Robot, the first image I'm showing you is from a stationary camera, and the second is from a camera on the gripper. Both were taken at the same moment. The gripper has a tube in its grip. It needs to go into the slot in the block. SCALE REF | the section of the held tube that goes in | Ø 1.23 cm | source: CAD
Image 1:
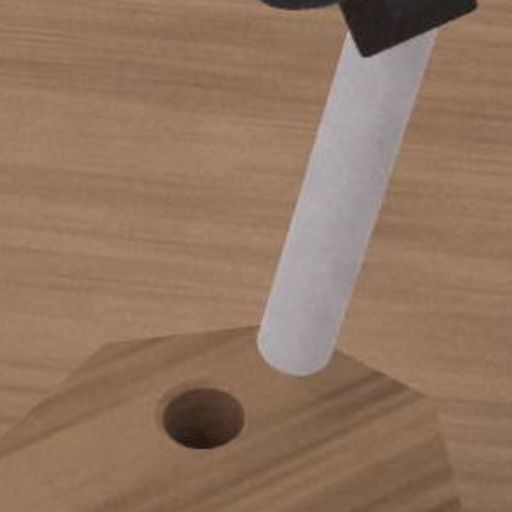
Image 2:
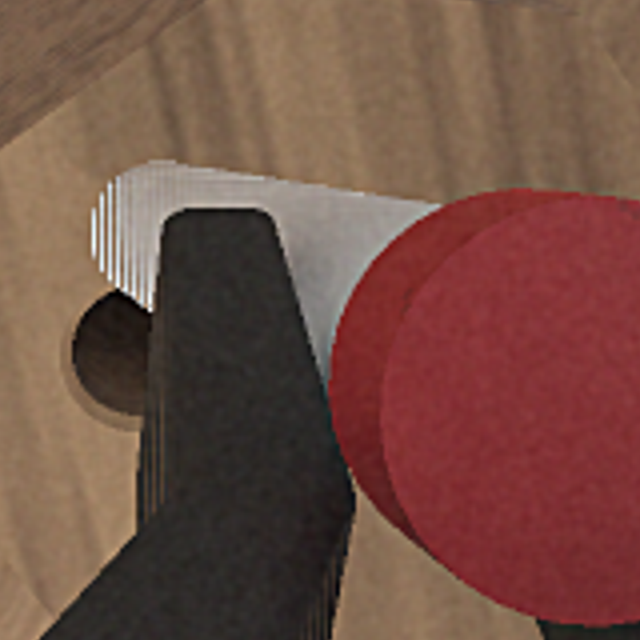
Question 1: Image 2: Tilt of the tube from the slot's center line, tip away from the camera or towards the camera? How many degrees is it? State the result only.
Away, 12°
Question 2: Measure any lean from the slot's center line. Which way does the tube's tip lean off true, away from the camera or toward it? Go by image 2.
Away
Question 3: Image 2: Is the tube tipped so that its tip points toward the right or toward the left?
Its tip points toward the left.
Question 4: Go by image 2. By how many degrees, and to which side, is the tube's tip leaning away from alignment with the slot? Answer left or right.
6 degrees, left
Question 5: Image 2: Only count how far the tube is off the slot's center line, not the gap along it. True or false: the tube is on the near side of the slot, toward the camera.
True
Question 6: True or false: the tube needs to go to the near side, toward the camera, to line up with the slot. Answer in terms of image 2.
False
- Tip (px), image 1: (292, 350)
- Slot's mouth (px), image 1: (203, 413)
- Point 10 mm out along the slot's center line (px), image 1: (201, 370)
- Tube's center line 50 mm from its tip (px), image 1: (367, 112)
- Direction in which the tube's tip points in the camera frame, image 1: [-0.23, 0.73, 0.65]
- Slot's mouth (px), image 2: (143, 355)
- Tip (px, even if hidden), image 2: (158, 231)
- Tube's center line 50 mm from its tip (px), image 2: (280, 281)
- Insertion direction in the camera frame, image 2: [0.04, -0.27, 0.96]
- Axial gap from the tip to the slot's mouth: 9.8 mm
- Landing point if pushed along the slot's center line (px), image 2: (147, 200)
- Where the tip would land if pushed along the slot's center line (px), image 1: (293, 392)
